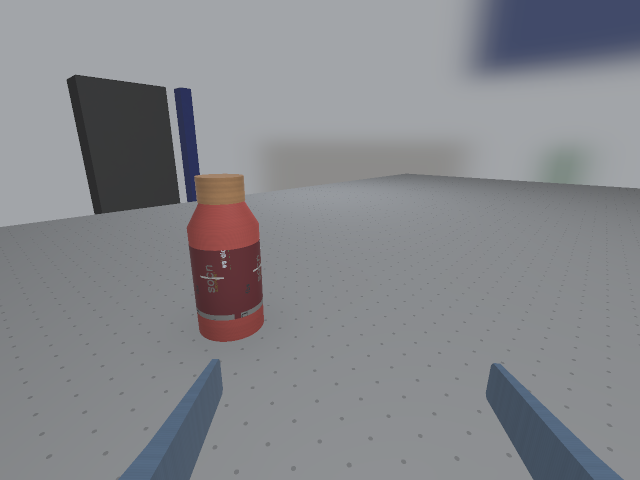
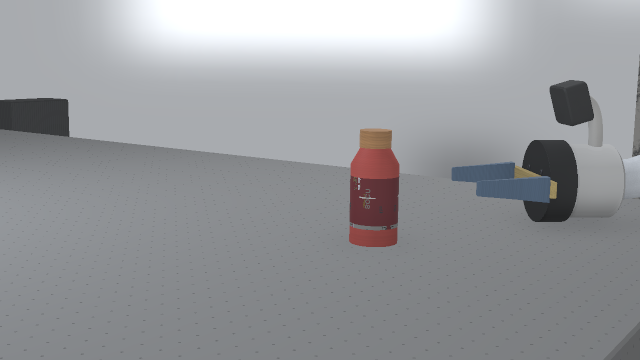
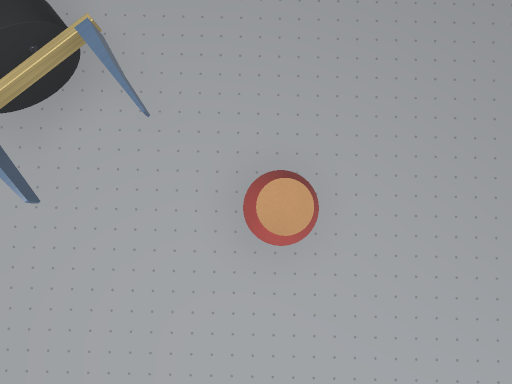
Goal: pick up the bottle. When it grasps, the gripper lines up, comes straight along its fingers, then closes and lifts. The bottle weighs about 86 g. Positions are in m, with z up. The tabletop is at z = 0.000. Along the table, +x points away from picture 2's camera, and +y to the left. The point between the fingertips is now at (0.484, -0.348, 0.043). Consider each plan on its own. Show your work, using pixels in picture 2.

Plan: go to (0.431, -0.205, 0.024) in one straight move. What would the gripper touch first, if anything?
Path of the gripper's tip: (463, 180) to (317, 208)
Height above the table: 0.043 m to 0.024 m
After 0.016 m, the body of the gripper hits the table at (519, 224).
Answer: The table

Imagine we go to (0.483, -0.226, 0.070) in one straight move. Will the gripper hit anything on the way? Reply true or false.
Path of the gripper's tip: (463, 180) to (340, 151)
Height above the table: 0.043 m to 0.070 m
Nothing is in the way.
Answer: false

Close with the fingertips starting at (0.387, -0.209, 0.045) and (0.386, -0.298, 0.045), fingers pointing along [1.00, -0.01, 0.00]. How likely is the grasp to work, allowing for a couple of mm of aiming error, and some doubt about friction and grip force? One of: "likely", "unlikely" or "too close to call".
Open fingertips: (322, 193) and (425, 195)
Their height above the table: 0.045 m
Way in: clear.
The fingers overlap it by 0.007 m from their tips.
They only catch its edge, so the first finger pushes it aside.
Answer: unlikely

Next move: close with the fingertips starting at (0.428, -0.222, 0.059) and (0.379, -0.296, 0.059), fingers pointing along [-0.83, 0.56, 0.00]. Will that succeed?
Open fingertips: (336, 171) and (424, 180)
Their height above the table: 0.059 m
Way in: clear.
The fingers overlap it by 0.017 m from their tips.
Width at the pads: 0.041 m
Once gripped, the pads press on it about 15° from head-on.
Weight: about 86 g
Center of mass: (374, 193)
The pads can hold that.
Answer: Yes

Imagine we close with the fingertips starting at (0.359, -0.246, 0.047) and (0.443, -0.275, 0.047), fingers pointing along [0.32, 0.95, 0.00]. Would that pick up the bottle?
Open fingertips: (367, 197) and (393, 181)
Their height above the table: 0.047 m
Way in: clear.
The fingers overlap it by 0.016 m from their tips.
Width at the pads: 0.040 m
Once gripped, the pads press on it about 15° from head-on.
Weight: about 86 g
Center of mass: (374, 193)
The pads can hold that.
Answer: Yes

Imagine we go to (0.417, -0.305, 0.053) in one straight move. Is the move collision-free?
Path of the gripper's tip: (463, 180) to (429, 180)
Height above the table: 0.043 m to 0.053 m
Nothing is in the way.
Answer: Yes
